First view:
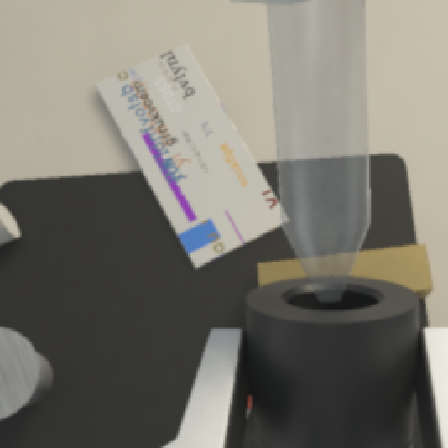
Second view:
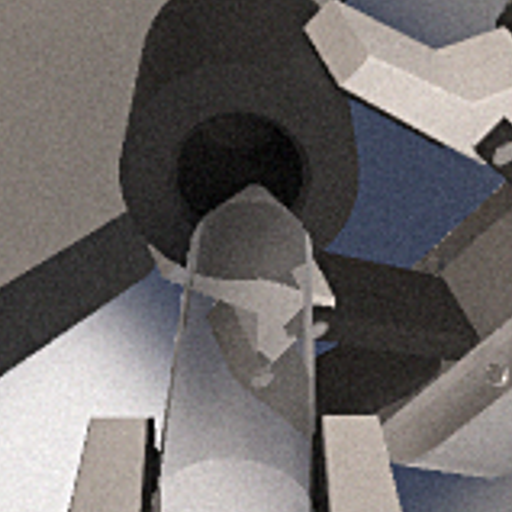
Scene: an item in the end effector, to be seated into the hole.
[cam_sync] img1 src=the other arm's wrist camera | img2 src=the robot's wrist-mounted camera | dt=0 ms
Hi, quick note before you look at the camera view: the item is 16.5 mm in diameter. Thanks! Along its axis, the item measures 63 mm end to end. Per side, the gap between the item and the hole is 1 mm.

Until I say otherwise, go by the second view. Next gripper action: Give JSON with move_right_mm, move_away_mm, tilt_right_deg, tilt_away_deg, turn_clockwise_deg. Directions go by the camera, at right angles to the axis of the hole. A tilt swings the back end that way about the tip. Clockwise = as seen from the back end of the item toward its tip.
{"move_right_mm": -2.3, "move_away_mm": -2.8, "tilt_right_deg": 2, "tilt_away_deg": -1, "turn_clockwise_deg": 0}
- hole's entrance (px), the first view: [333, 295]
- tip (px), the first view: [329, 299]
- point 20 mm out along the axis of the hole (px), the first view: [332, 194]
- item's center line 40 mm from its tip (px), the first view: [319, 77]
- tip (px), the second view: [255, 197]
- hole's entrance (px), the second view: [239, 179]
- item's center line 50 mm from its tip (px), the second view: [238, 431]
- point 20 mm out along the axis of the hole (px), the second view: [238, 254]
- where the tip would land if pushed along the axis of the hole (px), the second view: [255, 197]
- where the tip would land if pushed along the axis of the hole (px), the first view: [329, 300]
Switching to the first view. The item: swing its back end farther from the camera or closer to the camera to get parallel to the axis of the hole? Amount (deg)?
closer, 1°
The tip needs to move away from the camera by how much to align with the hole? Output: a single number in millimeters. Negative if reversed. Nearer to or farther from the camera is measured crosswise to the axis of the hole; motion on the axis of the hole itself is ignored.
3.5
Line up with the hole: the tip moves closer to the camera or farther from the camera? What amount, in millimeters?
farther, 3.5 mm
